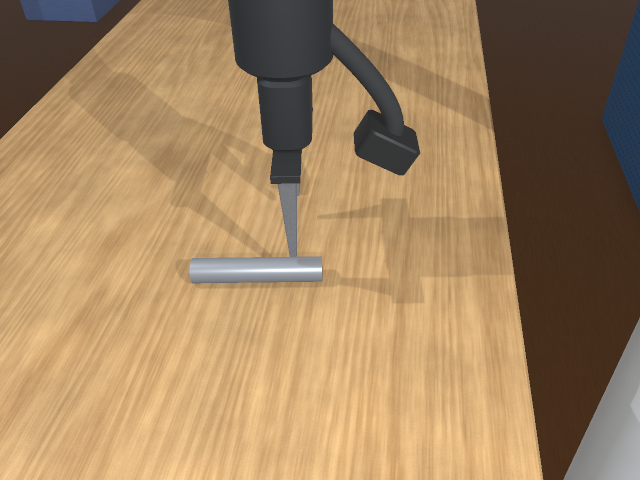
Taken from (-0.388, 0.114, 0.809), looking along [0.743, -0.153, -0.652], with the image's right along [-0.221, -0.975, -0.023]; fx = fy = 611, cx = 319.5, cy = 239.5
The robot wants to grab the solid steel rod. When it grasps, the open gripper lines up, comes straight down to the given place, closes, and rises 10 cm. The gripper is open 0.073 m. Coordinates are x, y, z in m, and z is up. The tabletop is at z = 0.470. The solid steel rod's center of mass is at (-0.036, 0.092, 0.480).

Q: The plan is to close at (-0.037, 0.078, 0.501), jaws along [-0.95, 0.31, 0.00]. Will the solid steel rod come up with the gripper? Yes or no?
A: No
